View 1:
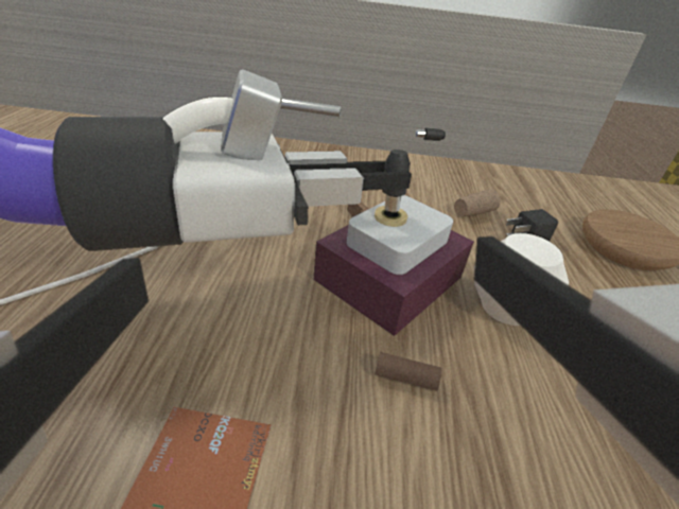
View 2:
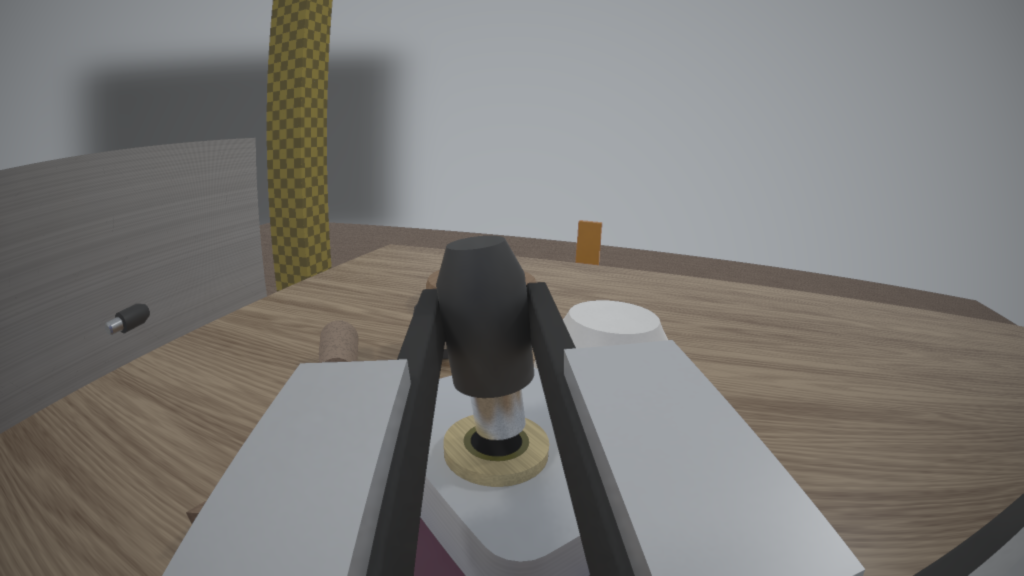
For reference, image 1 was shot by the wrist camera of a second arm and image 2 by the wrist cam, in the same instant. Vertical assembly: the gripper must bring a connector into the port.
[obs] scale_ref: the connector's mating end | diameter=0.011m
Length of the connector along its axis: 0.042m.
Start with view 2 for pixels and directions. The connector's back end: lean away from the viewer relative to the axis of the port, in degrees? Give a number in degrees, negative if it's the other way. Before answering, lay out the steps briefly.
Bottom at (501, 430)
30 mm back along its center line: (483, 303)
If it were straight, that would be at (505, 302)
The difference has a component of 0.5 px toward the viewer
At about 1.75 px/mm, that's 0.5 / 1.75 = 0.3 mm
Its back end leans asin(0.3 / 30) = 1° that way, so its bottom points away from the viewer
Final answer: -1
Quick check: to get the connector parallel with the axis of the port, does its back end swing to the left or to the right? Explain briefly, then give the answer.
Bottom at (501, 430)
30 mm back along its center line: (483, 303)
If it were straight, that would be at (505, 302)
The difference has a component of 22.0 px to the left
At about 5.18 px/mm, that's 22.0 / 5.18 = 4.2 mm
Its back end leans asin(4.2 / 30) = 8° that way, so its bottom points to the right
Final answer: Right
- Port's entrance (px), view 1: (391, 213)
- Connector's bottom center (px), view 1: (391, 210)
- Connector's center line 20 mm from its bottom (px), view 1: (395, 183)
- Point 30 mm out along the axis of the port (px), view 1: (398, 175)
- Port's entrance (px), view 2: (496, 440)
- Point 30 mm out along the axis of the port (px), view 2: (499, 317)
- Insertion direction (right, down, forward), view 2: [-0.04, 0.95, 0.32]
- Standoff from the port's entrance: 3.4 mm
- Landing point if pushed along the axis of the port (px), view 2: (501, 442)
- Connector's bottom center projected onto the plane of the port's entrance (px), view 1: (390, 214)
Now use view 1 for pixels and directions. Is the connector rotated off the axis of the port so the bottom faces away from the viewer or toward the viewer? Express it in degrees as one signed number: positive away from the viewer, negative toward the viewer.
-7
